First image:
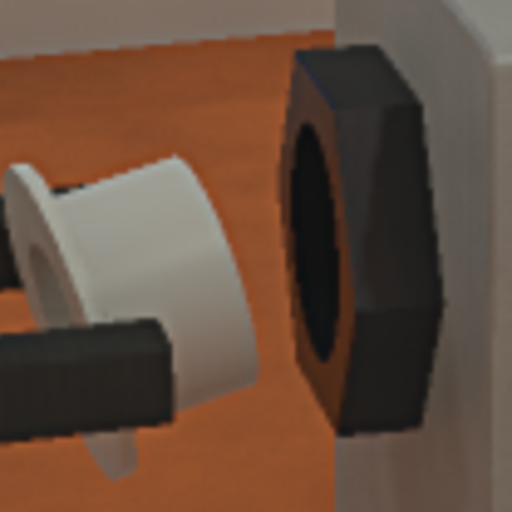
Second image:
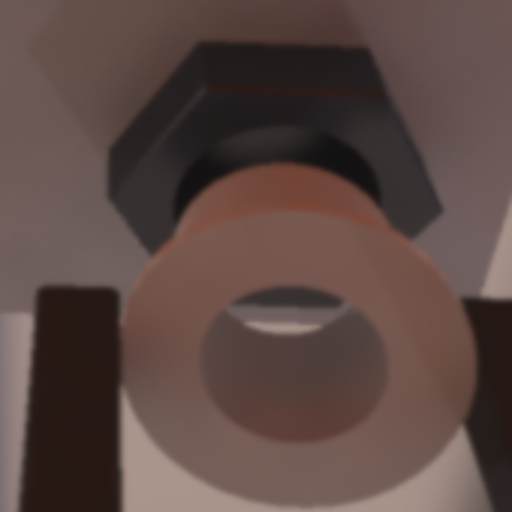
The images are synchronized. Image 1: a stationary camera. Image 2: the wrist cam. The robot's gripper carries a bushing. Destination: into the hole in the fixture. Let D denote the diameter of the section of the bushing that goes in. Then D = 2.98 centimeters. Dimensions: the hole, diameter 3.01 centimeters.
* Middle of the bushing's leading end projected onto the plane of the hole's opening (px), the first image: [316, 263]
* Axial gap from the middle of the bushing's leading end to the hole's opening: 13 mm
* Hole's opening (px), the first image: [314, 242]
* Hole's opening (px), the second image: [276, 207]
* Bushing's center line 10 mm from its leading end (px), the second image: [287, 312]
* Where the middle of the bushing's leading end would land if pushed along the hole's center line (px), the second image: [270, 194]
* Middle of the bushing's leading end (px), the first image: [212, 271]
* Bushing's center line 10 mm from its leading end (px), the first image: [136, 298]
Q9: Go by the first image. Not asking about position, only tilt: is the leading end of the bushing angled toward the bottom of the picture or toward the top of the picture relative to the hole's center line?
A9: Up
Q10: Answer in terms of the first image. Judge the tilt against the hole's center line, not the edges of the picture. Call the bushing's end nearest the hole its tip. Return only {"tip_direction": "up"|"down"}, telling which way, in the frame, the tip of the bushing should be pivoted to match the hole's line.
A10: {"tip_direction": "down"}
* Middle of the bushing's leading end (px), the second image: [283, 264]
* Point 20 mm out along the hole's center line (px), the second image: [298, 320]
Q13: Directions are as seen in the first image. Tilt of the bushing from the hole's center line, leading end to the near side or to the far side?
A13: Far side
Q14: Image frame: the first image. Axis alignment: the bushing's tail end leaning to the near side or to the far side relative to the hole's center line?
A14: Near side
